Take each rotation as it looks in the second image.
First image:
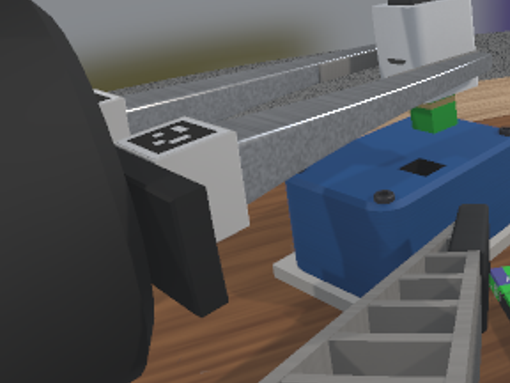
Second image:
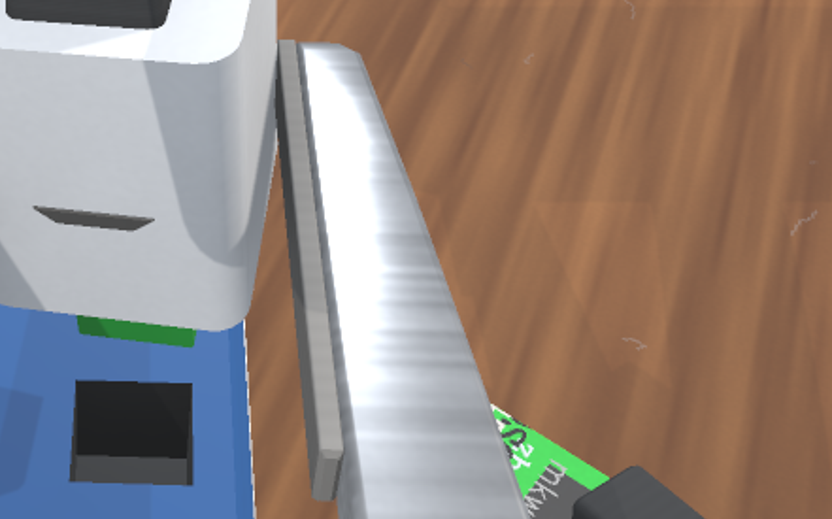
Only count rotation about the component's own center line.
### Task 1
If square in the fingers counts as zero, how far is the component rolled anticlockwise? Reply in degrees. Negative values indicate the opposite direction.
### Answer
-10
